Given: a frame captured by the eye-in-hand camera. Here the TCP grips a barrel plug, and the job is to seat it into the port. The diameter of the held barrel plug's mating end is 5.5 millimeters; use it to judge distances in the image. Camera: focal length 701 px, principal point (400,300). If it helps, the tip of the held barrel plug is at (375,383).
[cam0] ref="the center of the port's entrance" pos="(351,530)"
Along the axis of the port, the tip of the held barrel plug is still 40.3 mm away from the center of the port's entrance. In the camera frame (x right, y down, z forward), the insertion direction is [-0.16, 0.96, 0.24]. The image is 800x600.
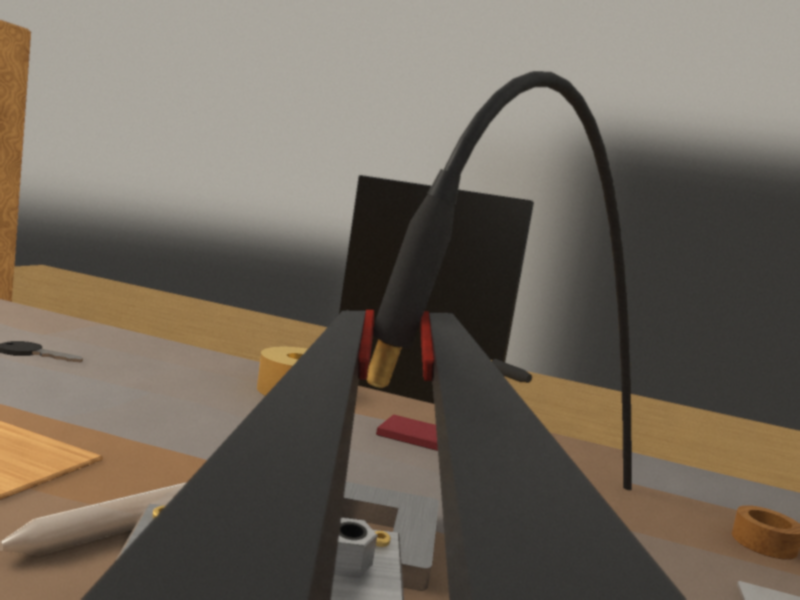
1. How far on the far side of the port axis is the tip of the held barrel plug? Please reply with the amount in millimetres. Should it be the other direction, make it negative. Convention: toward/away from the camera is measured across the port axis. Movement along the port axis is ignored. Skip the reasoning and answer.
-3.1
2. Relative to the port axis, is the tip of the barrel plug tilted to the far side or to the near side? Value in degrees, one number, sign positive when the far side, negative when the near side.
-5
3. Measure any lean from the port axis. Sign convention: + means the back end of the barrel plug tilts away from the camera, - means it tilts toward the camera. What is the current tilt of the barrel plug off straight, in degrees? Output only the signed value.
+5
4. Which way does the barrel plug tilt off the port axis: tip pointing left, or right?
Left
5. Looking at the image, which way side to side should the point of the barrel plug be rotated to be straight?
Right
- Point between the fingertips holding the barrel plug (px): (397,318)
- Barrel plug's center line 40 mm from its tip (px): (434,218)
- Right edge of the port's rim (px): (363,532)
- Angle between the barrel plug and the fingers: 98°
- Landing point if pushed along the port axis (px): (351,538)
